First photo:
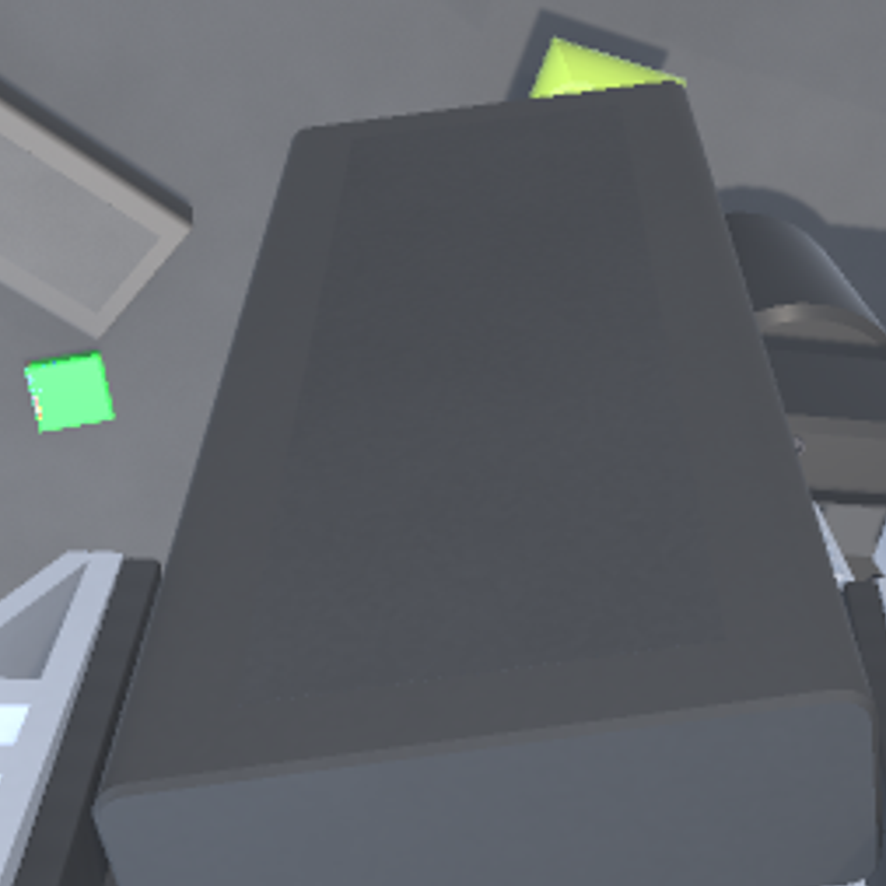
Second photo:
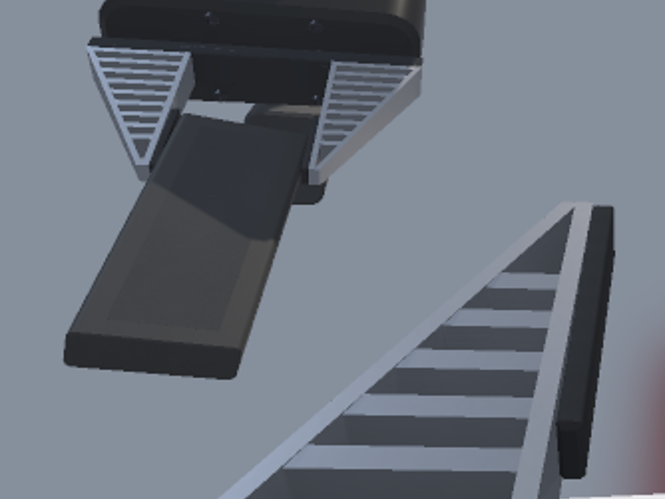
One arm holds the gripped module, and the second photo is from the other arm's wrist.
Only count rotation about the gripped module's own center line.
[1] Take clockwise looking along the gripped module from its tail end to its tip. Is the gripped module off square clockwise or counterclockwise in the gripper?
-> counterclockwise
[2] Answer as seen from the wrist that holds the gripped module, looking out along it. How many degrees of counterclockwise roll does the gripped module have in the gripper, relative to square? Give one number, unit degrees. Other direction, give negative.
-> 10
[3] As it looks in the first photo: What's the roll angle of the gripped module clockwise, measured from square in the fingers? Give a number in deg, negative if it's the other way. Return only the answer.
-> -10
